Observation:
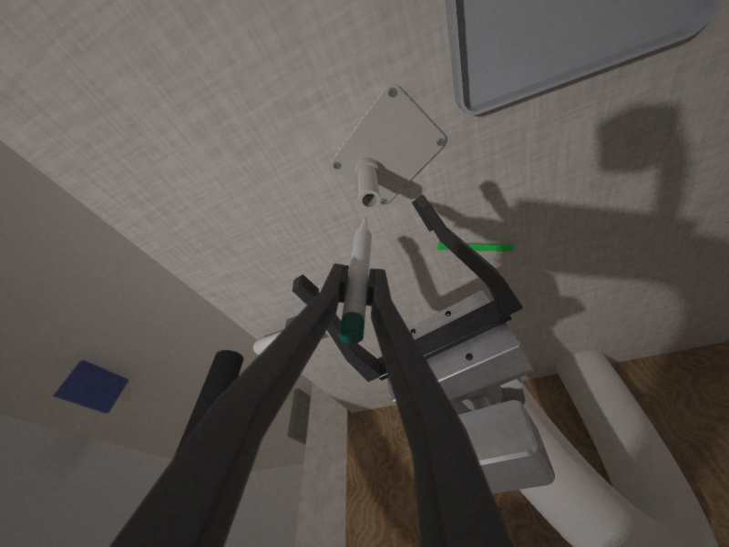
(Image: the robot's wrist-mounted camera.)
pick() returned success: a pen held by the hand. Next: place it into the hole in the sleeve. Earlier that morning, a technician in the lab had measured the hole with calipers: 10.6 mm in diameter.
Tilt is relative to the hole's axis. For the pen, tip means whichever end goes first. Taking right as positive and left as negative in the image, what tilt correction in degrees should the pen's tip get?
-5°

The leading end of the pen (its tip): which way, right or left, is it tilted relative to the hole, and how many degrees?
Right, 5°

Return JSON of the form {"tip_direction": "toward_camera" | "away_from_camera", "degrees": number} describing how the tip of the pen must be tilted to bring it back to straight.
{"tip_direction": "toward_camera", "degrees": 2}

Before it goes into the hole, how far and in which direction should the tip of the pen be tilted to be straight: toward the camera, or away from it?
2° toward the camera

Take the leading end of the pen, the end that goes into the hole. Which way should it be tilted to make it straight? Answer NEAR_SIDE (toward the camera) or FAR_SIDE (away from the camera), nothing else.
NEAR_SIDE

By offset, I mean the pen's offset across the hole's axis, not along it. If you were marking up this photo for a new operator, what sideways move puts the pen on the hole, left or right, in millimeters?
Right, 3.5 mm

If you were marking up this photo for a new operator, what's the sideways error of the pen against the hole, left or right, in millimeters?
Left, 3.5 mm
